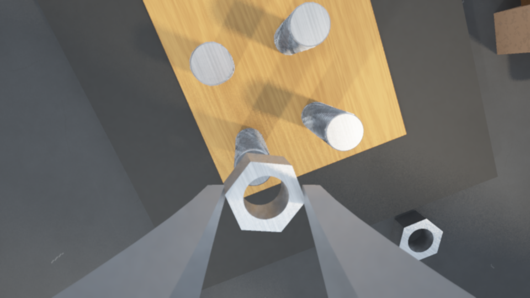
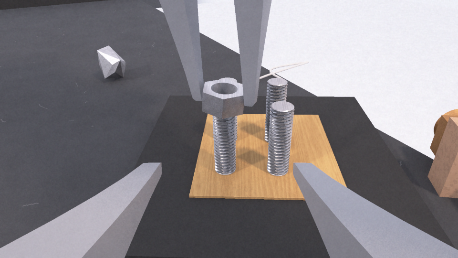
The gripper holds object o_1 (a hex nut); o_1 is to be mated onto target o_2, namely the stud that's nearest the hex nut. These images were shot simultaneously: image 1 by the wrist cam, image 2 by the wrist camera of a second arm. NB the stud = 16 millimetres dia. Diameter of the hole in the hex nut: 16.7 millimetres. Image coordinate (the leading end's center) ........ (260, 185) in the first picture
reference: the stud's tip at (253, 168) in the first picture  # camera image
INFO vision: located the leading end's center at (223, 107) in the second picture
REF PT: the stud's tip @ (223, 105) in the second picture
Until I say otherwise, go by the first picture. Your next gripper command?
Tilt the hex nut's tail end 5° to the left, pivoting on its leading end. Shift the hex nut 1.5 mm to the left and 7.0 mm nearer to the camera. Then guide it straight on.
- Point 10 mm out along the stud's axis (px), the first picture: (254, 175)
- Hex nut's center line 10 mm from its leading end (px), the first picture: (264, 194)
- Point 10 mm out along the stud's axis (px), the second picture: (223, 91)
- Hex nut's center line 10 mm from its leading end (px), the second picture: (223, 93)
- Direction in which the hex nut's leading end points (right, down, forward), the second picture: [-0.06, 0.84, 0.54]
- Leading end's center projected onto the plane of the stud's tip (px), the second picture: (223, 110)
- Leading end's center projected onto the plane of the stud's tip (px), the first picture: (260, 183)
